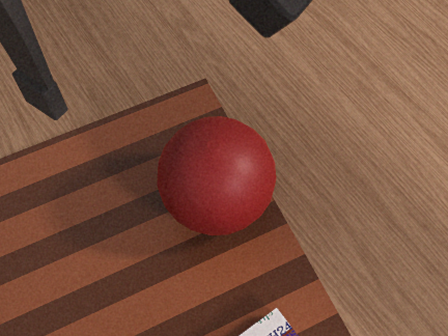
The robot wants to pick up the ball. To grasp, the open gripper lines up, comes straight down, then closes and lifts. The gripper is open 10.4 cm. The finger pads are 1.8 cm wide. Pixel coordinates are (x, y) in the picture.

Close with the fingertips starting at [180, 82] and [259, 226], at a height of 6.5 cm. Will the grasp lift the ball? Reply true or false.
false
